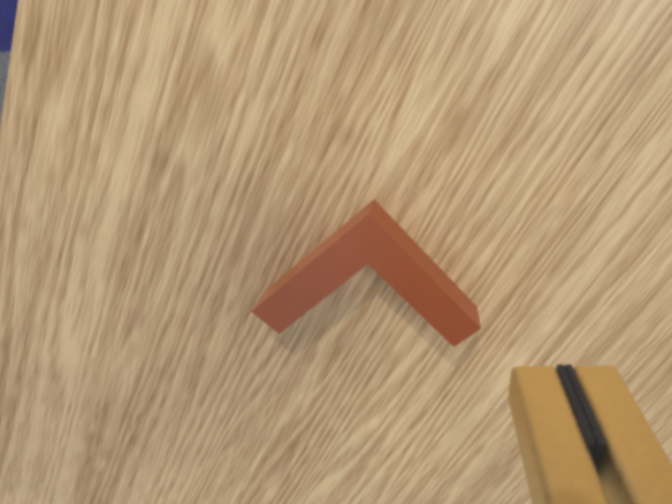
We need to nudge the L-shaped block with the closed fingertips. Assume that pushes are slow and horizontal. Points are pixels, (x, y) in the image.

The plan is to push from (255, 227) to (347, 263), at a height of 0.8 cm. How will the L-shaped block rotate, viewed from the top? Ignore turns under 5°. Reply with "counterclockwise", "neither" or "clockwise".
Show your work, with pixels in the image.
In the image, it goes mostly right.
The center of mass is at (371, 276).
The push's line passes through the center of mass.
Pushing right, through the center of mass, slides it with almost no turn.
Answer: neither
